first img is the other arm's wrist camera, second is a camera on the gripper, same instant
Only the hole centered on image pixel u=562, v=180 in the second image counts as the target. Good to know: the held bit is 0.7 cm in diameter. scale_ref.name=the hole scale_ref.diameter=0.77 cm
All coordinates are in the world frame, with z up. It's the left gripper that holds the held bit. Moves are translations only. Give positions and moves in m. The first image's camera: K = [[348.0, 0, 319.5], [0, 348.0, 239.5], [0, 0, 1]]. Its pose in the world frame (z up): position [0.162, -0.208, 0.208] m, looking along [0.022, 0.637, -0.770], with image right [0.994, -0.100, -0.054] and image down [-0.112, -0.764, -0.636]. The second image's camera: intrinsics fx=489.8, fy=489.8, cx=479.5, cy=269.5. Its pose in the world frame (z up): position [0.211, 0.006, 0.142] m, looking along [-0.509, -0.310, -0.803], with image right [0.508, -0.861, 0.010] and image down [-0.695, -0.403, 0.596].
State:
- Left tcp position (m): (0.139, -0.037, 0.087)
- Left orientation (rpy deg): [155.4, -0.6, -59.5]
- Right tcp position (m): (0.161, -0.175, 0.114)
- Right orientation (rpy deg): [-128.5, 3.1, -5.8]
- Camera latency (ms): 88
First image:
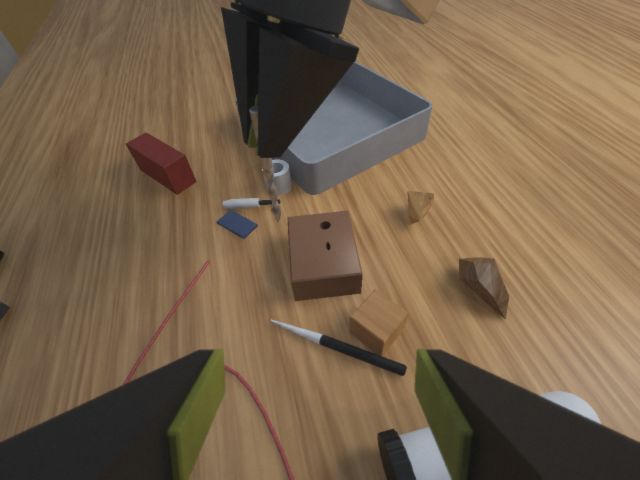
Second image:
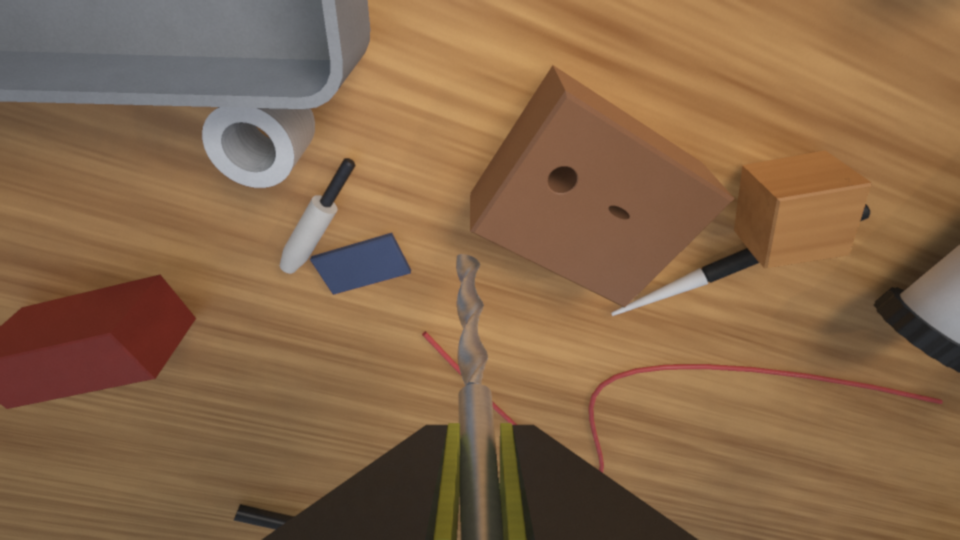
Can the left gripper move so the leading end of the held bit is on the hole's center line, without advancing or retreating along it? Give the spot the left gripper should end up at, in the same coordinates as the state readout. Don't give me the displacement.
(0.172, -0.047, 0.087)
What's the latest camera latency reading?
88 ms
